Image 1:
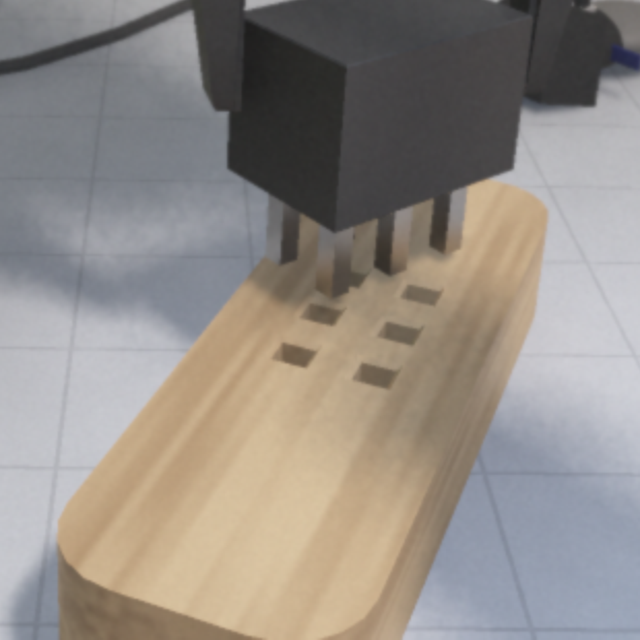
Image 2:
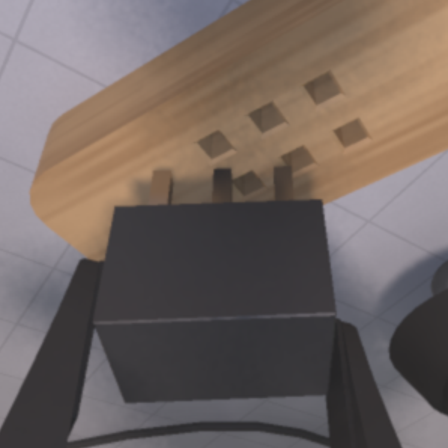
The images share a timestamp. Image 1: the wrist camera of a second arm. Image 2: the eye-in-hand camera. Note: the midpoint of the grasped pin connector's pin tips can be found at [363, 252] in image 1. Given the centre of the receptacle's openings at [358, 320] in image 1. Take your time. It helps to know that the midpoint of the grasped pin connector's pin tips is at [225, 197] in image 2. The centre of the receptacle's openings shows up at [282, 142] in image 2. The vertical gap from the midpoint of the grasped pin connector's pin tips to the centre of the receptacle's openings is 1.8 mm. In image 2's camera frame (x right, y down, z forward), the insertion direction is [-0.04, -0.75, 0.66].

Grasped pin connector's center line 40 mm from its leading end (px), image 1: [383, 15]
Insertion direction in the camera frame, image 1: [-0.02, 0.91, 0.41]
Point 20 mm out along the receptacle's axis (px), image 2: [288, 214]
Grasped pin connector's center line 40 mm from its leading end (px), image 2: [221, 362]
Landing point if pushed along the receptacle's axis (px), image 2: [225, 191]
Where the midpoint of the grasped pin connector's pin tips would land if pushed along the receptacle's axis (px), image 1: [363, 262]
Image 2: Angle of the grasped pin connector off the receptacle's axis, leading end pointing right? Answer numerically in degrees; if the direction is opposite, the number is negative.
0
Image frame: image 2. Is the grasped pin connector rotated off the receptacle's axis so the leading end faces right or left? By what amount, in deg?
0 deg
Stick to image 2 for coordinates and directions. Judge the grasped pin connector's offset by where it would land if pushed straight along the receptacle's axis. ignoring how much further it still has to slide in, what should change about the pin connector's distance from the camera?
make it closer
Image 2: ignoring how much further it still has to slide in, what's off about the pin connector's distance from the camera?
it's too far
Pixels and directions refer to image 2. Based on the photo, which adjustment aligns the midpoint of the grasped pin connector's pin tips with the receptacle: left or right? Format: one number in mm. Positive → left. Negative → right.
-11.9
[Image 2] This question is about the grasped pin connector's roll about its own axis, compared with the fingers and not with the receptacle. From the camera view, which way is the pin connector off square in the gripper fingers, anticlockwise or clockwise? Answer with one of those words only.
anticlockwise
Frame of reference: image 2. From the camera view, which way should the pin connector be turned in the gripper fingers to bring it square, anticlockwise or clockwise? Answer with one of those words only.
clockwise
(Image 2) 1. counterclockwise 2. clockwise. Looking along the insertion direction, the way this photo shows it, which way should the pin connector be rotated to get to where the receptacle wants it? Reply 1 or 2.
1
